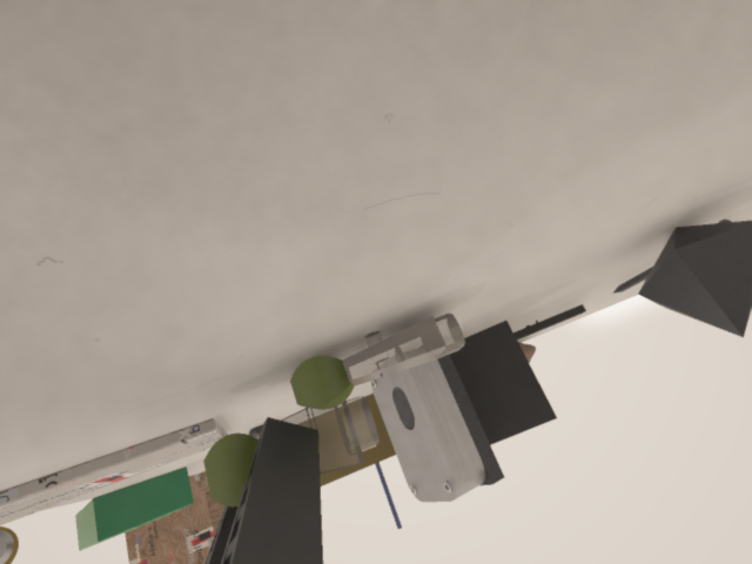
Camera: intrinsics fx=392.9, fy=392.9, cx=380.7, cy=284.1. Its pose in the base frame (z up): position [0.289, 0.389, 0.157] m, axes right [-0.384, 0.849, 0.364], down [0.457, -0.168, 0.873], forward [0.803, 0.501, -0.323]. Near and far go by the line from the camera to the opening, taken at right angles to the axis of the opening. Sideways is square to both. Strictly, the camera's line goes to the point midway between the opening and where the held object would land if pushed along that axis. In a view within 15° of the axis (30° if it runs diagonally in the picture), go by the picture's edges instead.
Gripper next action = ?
Tilt the gripped component's rear end 9.9° nearer to the camera, pivoting on its tip. Turn it 2.5° anticlockwise, as seen from its rear end. Move the gripped component 30.5 mm further from the camera. Then guide it straight in.
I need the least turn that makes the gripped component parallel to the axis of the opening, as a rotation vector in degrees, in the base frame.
[-2, 0, -10]
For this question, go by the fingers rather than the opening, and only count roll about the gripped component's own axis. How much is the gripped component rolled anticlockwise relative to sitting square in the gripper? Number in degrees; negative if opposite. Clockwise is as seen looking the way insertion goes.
-19.4
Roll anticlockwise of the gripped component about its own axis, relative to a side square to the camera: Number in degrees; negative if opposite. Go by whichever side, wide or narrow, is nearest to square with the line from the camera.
-0.1
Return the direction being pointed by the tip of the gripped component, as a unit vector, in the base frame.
[-0.17, 0.98, 0.03]
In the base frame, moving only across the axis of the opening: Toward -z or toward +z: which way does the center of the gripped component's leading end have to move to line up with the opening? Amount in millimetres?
-z, 0.4 mm
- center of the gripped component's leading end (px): [369, 419]
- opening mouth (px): [403, 408]
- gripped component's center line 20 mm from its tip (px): [310, 441]
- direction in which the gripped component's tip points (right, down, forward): [0.91, -0.22, 0.35]
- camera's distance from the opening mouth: 17.7 cm
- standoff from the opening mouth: 29.5 mm
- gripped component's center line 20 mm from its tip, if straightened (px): [312, 442]
